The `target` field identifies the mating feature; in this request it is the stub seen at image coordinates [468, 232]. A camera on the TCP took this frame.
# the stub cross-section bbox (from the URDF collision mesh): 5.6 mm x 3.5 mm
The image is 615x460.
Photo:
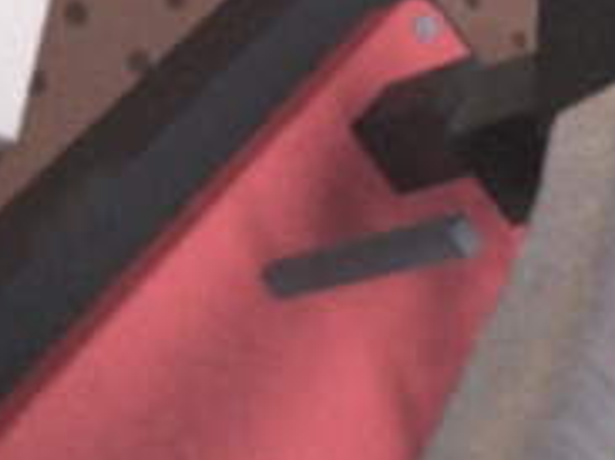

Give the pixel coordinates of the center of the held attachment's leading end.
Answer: (495, 146)
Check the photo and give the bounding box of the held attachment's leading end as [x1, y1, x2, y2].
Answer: [440, 63, 546, 232]
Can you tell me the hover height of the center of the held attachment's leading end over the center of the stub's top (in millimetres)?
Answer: 25.3
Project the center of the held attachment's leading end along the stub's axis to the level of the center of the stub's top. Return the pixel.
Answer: (357, 187)
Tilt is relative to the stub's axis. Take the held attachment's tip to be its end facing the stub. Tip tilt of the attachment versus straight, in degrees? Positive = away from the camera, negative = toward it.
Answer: -9°
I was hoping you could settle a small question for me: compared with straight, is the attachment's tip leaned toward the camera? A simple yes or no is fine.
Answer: Yes
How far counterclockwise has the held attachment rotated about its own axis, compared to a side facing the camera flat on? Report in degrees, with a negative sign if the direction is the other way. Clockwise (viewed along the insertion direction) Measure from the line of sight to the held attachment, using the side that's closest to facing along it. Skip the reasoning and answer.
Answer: +34
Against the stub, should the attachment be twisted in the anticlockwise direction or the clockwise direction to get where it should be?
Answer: clockwise
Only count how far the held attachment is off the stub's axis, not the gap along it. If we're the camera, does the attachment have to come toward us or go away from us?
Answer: away from us
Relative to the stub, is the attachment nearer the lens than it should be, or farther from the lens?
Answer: Nearer
